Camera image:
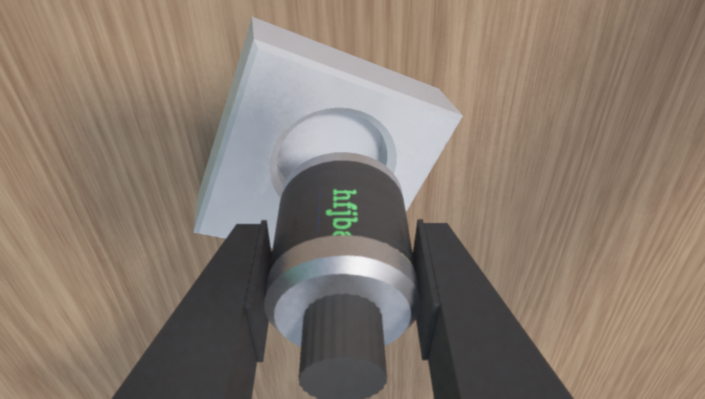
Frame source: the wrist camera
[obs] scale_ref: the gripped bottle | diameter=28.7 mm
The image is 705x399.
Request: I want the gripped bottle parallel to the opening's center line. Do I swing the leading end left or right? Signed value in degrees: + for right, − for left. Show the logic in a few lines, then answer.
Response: Leading end at [342, 197]
30 mm back along its center line: [342, 299]
If it were straight, that would be at [371, 289]
The difference has a component of 30.1 px left
At about 5.35 px/mm, that's 30.1 / 5.35 = 5.6 mm
Its back end leans asin(5.6 / 30) = 11° that way, so its leading end points right
=> -11

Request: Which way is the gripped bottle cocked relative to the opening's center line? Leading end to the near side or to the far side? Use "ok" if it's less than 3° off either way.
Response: ok
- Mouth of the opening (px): [334, 167]
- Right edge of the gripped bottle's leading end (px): [393, 187]
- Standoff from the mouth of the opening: 13.5 mm
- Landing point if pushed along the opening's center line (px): [333, 167]
